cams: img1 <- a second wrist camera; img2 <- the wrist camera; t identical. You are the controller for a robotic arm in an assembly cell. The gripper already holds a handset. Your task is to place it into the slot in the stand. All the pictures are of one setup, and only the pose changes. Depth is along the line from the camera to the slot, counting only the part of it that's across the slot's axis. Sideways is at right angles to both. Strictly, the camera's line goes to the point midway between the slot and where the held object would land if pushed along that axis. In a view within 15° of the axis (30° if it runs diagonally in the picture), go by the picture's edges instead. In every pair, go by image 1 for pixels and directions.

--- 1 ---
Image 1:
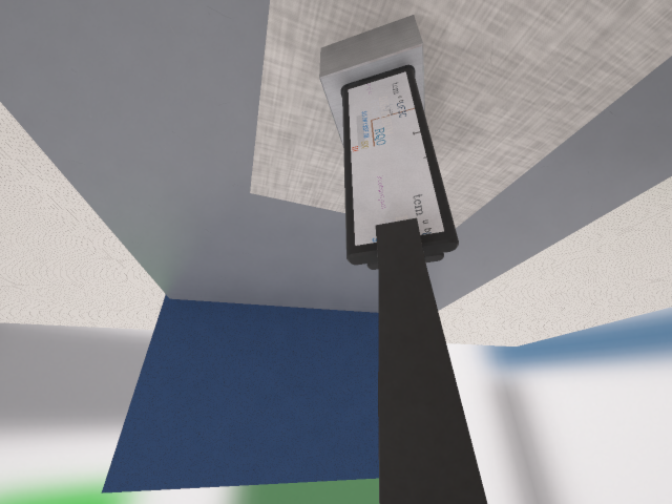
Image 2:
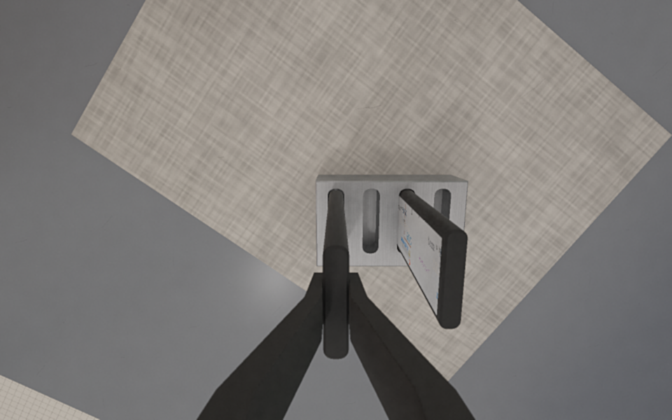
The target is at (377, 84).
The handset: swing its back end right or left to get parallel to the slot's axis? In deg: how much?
0.0 degrees
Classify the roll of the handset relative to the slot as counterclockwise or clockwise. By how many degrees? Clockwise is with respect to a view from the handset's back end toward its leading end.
0.0 degrees
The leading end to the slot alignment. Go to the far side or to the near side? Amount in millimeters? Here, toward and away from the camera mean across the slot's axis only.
0.0 mm
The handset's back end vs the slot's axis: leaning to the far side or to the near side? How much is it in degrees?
0.0 degrees

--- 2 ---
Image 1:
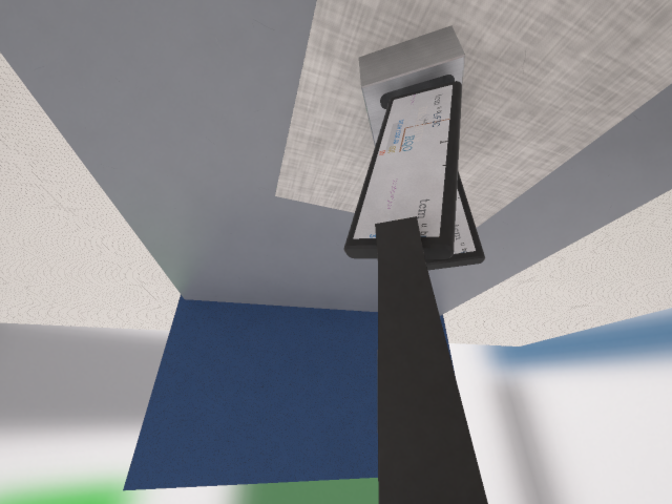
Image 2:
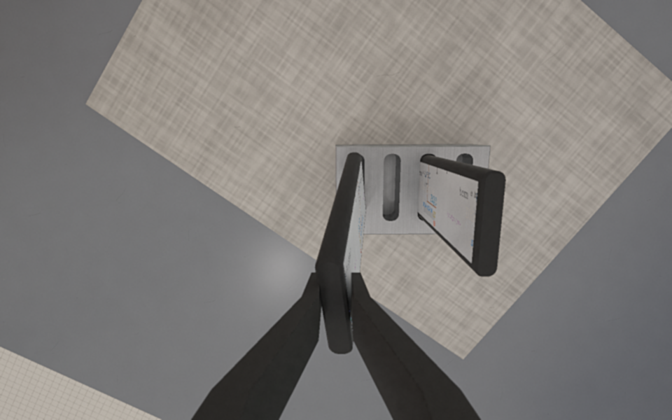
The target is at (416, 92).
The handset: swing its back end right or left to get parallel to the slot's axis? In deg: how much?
Right, 12.5 degrees
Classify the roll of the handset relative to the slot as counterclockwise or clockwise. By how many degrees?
Counterclockwise, 5.6 degrees
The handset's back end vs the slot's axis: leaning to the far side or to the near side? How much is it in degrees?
Near side, 9.5 degrees

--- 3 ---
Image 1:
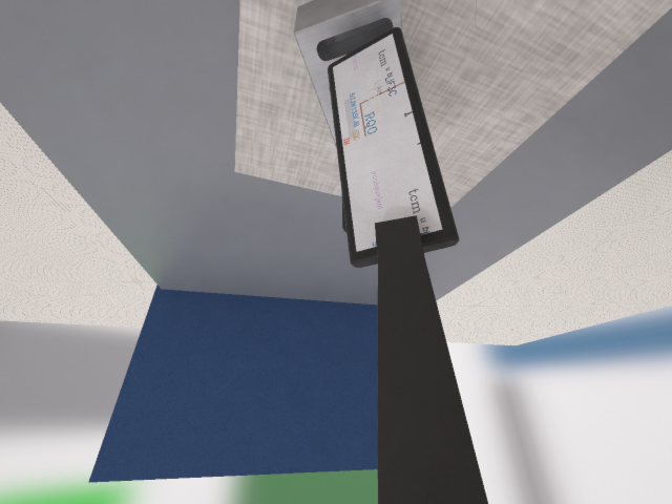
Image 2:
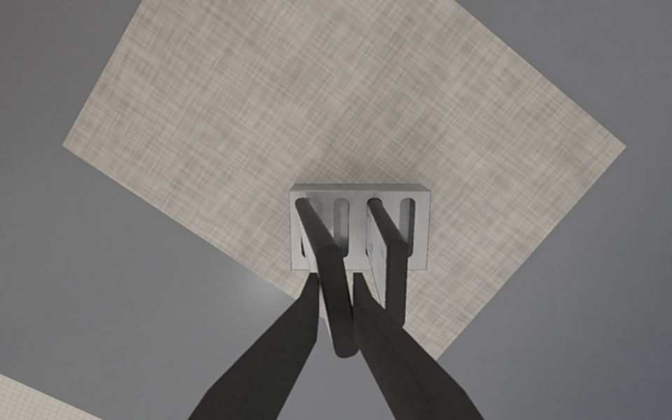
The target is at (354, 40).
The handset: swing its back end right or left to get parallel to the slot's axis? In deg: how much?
Left, 3.6 degrees
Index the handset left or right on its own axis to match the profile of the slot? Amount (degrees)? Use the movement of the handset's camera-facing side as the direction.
Right, 10.2 degrees
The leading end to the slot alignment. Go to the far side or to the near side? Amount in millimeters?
Far side, 0.5 mm
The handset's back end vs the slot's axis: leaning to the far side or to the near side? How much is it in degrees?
Far side, 9.7 degrees

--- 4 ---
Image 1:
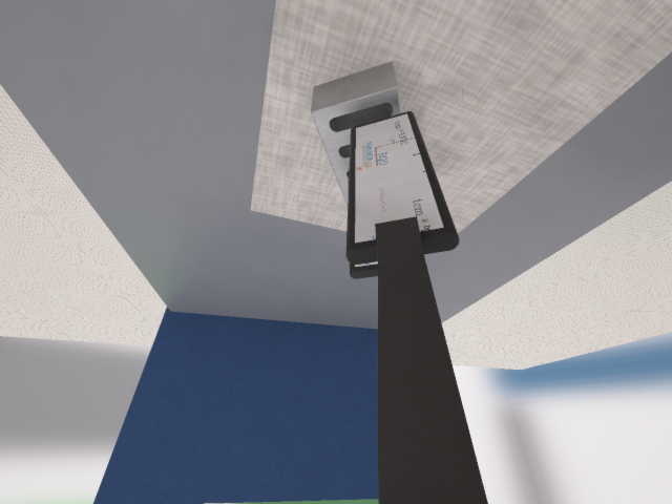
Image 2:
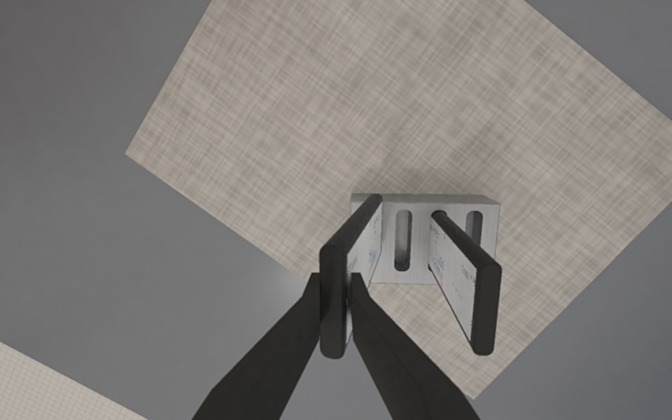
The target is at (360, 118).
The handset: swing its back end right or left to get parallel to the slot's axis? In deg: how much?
Right, 0.4 degrees
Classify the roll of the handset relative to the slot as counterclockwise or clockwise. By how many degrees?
0.0 degrees
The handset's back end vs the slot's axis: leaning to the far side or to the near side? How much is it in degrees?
Near side, 9.7 degrees

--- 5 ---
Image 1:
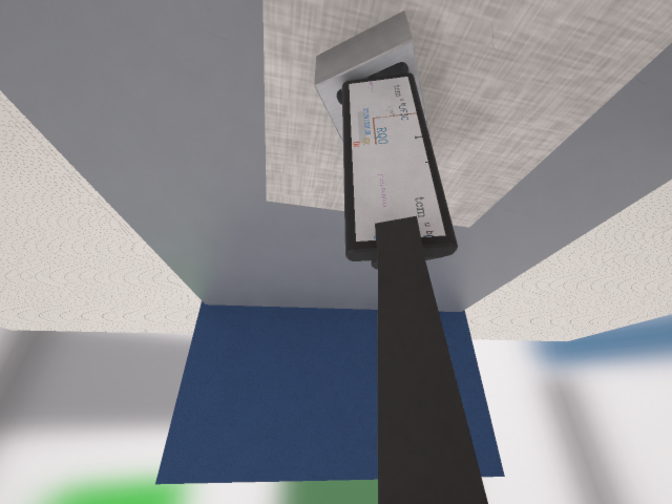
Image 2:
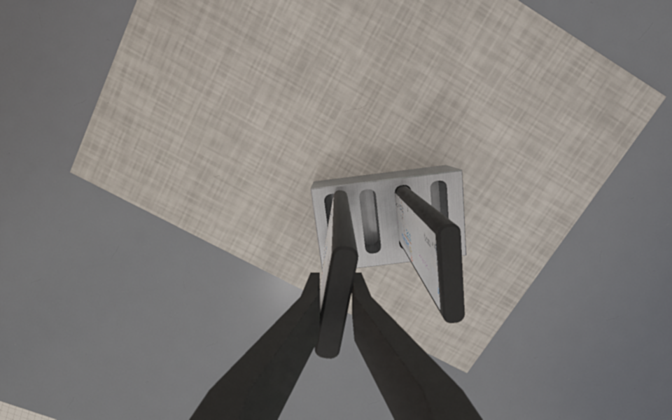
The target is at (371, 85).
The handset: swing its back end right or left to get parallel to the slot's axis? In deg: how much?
0.0 degrees
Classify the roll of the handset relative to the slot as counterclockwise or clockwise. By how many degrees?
Clockwise, 17.1 degrees
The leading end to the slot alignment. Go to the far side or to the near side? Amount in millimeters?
Far side, 0.1 mm
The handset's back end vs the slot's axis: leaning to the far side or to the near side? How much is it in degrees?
0.0 degrees

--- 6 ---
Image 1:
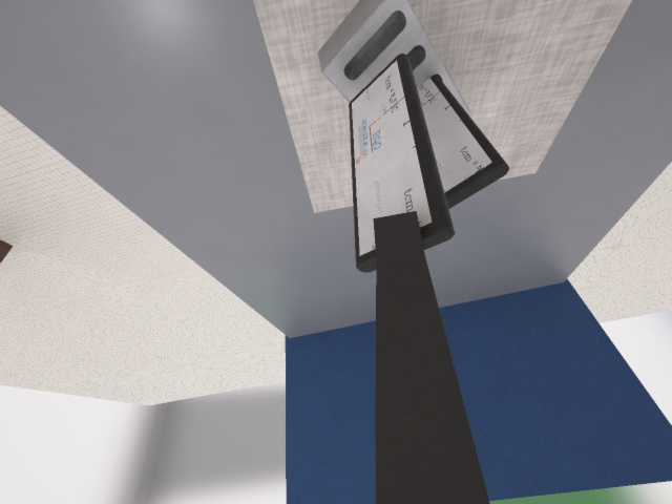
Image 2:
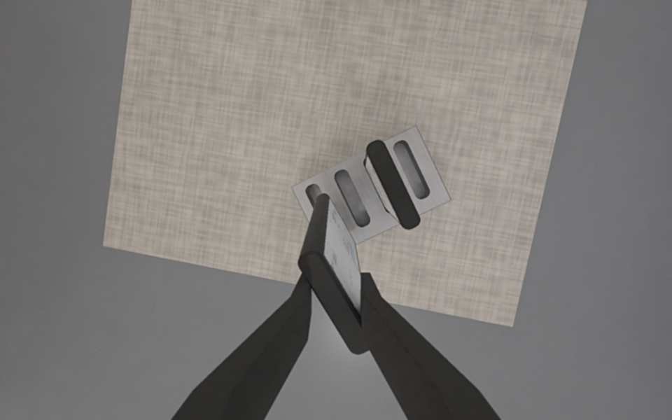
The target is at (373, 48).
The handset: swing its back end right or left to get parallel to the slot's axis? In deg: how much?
Right, 8.8 degrees
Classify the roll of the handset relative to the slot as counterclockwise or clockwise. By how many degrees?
Counterclockwise, 2.8 degrees
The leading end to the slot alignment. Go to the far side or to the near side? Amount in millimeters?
Near side, 10.5 mm
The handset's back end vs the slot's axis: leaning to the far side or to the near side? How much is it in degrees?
Far side, 2.0 degrees
